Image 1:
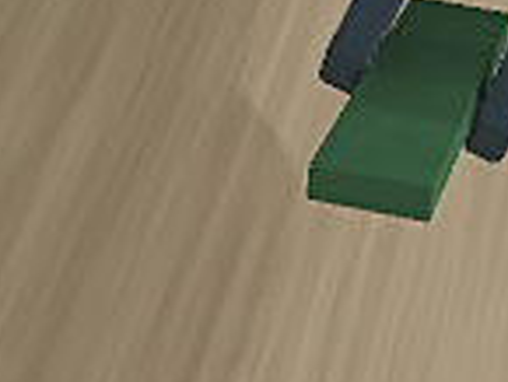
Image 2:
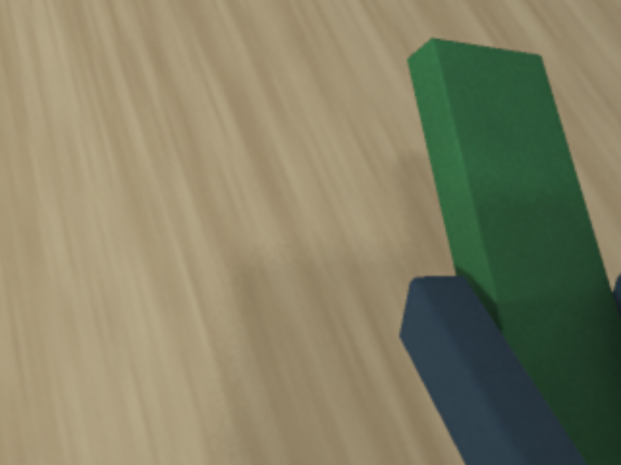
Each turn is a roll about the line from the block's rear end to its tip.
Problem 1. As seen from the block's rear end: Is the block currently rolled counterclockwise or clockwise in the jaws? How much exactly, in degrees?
Clockwise, 16.4°
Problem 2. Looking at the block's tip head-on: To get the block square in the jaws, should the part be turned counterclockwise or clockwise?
Clockwise
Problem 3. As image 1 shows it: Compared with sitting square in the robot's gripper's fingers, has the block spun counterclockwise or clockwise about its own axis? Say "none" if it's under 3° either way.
Counterclockwise
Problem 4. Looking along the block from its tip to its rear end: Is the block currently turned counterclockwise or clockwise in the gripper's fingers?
Counterclockwise
